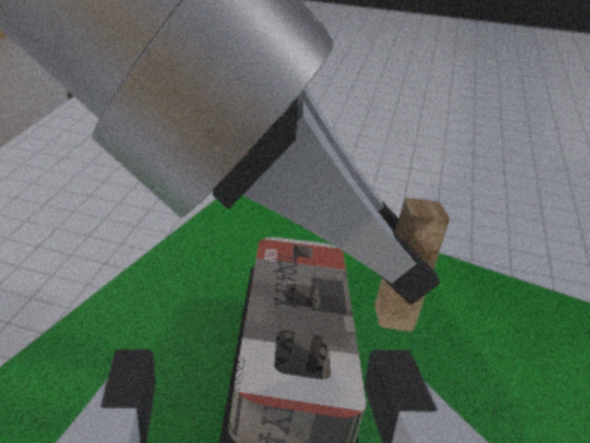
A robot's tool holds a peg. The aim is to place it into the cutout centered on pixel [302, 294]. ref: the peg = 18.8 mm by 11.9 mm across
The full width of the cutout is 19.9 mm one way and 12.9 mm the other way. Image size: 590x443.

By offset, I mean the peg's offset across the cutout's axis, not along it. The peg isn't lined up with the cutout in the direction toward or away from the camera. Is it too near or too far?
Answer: Too near
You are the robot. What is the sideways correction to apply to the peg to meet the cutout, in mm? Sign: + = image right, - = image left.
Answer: -34.3 mm
